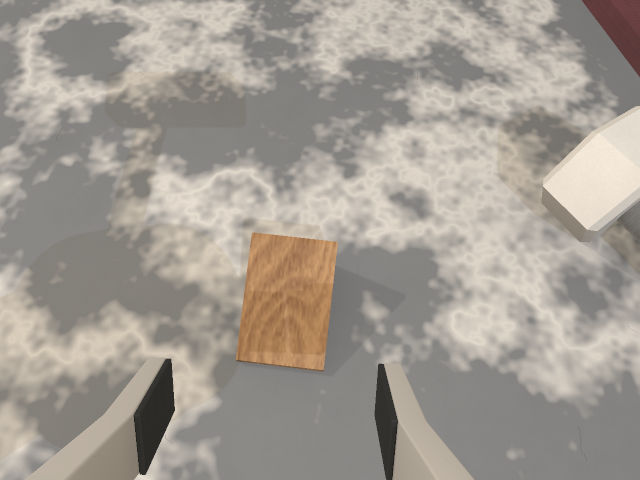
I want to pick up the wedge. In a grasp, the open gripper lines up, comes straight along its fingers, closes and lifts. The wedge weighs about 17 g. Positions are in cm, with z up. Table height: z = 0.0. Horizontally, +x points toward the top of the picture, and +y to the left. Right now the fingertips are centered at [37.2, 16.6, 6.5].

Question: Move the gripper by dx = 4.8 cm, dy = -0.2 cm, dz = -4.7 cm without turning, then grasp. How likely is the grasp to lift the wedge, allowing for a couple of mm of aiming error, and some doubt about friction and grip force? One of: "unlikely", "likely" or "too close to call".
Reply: too close to call

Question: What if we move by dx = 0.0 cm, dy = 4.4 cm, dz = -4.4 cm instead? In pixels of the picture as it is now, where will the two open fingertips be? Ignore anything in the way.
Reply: [84, 407] and [244, 410]

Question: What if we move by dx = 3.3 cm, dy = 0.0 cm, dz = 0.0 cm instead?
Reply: [188, 281] and [370, 286]
